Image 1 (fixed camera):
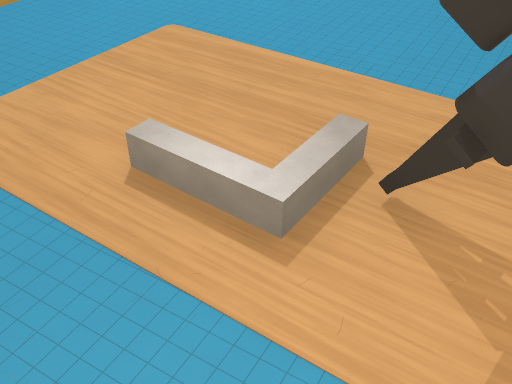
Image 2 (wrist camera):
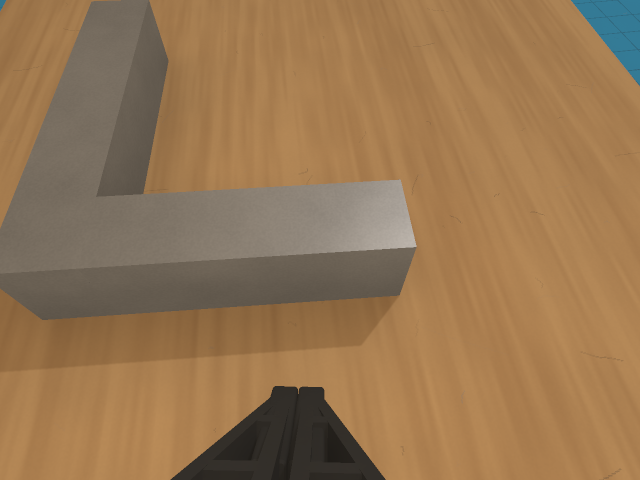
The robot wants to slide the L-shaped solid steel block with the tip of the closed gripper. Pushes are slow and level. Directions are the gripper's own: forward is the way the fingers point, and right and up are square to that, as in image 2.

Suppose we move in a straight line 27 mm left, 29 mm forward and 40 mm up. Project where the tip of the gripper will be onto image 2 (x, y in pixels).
[226, 255]

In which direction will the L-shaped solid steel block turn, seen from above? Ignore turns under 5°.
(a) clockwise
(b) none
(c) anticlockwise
b

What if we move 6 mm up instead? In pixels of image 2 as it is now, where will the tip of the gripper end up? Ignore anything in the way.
[298, 382]

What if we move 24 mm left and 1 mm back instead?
[212, 404]
